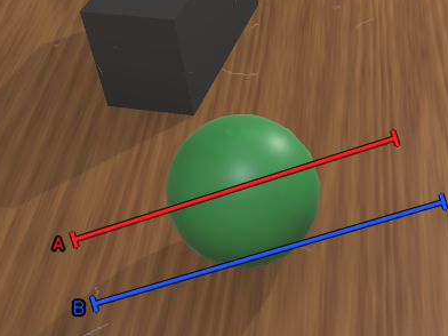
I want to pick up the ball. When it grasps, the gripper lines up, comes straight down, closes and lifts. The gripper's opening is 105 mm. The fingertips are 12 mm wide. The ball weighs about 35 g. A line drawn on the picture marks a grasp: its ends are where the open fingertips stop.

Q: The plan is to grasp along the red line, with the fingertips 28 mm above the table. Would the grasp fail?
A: No
